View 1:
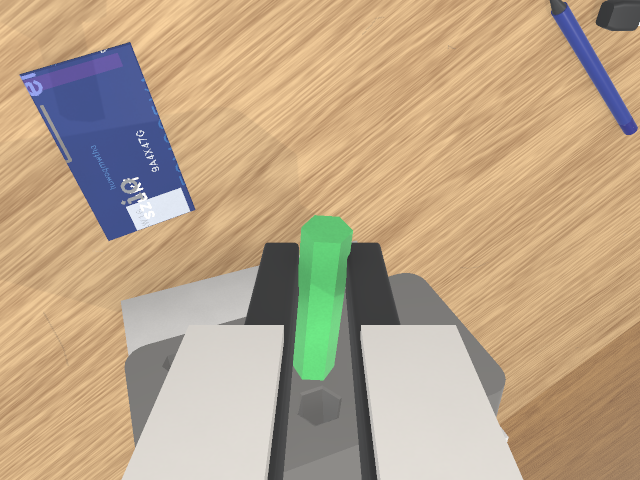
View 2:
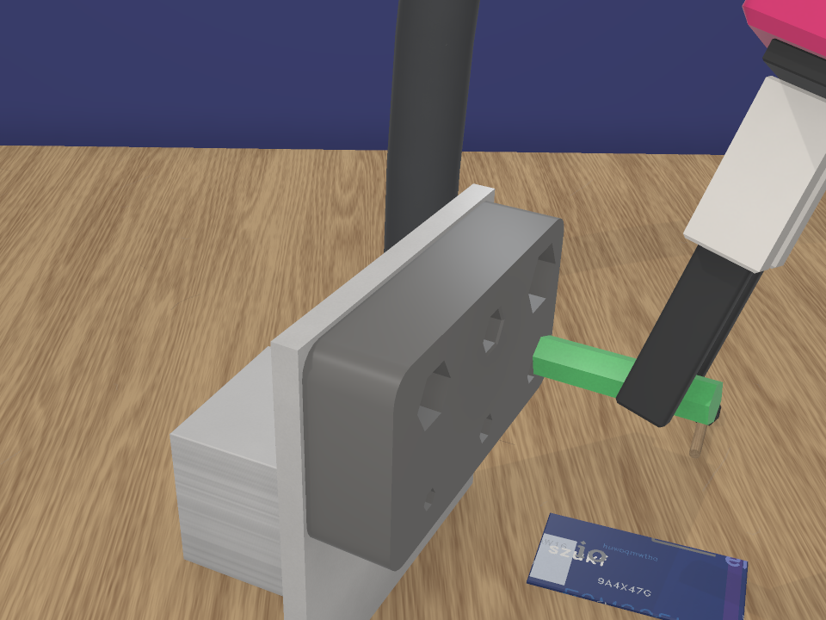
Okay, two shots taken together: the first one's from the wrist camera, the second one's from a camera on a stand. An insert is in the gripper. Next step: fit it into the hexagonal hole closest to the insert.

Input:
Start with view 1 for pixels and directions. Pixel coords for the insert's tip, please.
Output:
(313, 365)
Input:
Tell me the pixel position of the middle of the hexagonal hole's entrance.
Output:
(318, 405)
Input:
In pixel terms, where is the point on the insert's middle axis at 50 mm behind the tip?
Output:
(323, 260)
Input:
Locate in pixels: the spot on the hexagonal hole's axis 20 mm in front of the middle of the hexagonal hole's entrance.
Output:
(317, 370)
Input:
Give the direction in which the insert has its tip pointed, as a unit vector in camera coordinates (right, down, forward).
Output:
[-0.08, 0.79, 0.61]
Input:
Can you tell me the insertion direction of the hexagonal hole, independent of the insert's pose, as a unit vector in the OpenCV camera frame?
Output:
[0.02, 0.81, 0.59]
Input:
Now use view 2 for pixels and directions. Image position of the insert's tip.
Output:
(541, 354)
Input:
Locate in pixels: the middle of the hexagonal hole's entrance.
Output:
(493, 331)
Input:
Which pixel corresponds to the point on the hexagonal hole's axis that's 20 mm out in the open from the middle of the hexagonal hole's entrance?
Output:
(545, 346)
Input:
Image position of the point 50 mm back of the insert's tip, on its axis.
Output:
(678, 393)
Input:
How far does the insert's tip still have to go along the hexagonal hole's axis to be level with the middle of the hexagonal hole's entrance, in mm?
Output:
18.7 mm
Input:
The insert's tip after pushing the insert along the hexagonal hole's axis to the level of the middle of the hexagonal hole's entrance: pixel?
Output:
(493, 340)
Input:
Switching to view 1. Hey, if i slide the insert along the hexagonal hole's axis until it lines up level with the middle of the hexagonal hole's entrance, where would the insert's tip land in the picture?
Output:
(314, 397)
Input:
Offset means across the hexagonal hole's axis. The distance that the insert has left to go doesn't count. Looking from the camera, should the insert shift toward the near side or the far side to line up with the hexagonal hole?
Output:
Near side
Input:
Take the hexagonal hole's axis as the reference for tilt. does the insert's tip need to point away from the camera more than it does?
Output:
no
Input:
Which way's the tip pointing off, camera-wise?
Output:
Away from the camera.
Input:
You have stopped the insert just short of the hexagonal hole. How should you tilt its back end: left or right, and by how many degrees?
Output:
Left, 6°
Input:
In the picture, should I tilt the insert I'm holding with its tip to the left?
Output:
No
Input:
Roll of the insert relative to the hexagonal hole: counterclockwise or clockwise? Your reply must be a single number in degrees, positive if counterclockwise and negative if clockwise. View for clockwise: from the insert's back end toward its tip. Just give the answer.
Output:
-22
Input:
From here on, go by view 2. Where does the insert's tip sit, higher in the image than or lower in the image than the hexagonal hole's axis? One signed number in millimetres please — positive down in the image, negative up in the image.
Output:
3.2
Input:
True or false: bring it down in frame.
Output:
False
